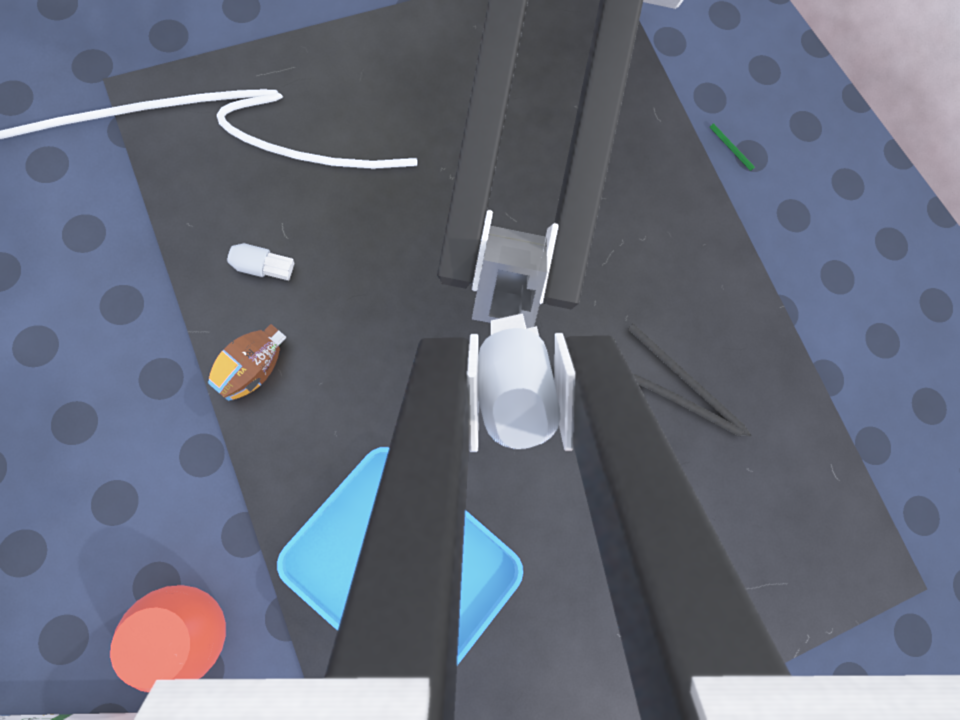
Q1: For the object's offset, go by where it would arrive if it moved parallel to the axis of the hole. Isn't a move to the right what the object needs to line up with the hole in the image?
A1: No
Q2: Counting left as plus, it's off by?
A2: -1.8 mm
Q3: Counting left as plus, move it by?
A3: 1.8 mm
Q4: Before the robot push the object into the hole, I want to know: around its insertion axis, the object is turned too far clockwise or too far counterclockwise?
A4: Too far counterclockwise
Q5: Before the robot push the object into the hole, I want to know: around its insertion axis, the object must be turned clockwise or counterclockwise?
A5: Clockwise
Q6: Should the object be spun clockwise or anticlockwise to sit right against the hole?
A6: clockwise
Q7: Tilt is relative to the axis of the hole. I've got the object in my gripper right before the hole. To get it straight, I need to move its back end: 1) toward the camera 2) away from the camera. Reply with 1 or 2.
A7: 2
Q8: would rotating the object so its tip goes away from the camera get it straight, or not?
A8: no
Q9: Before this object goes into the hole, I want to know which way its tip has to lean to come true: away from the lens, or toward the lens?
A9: Toward the lens
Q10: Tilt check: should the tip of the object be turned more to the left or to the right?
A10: right
